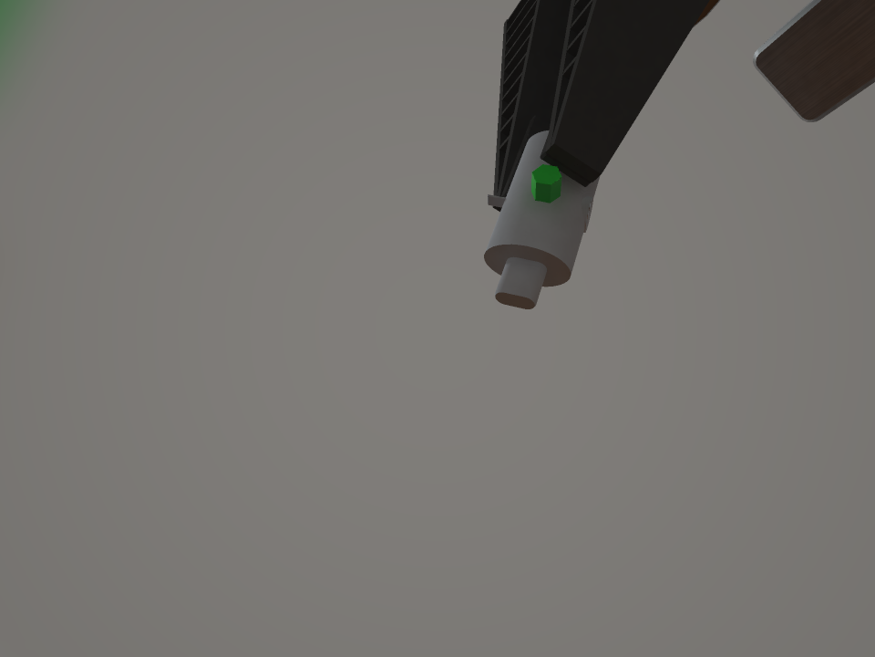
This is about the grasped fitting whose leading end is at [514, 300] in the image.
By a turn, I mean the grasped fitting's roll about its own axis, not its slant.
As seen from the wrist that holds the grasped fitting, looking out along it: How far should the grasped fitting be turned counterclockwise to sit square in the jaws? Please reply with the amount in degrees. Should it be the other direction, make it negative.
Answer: 31
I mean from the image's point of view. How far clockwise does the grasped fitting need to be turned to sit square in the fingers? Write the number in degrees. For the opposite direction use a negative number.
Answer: 31
